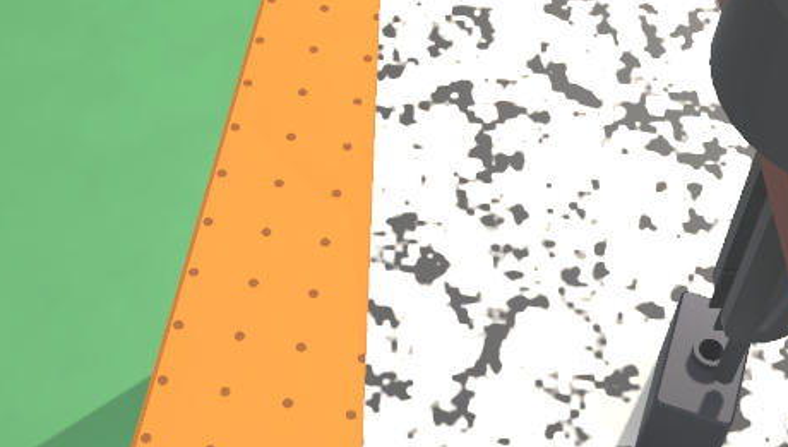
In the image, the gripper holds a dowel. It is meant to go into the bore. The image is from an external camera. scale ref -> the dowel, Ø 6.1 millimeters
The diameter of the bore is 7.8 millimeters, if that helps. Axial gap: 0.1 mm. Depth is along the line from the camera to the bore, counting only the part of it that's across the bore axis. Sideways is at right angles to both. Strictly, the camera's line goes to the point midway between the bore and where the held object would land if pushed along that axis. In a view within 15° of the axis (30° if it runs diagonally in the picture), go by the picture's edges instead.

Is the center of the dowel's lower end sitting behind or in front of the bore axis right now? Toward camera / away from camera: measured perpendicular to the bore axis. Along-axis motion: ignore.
In front

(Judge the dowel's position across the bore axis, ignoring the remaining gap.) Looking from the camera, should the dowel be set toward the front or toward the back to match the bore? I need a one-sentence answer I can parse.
It should be set toward the back.
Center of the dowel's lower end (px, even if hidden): (723, 377)
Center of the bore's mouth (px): (711, 349)
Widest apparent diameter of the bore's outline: 26 px
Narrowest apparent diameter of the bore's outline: 21 px
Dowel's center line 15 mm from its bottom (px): (733, 353)
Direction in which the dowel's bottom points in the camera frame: [-0.06, 0.63, 0.77]
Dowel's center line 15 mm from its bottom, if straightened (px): (733, 353)
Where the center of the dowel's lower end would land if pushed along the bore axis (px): (723, 377)
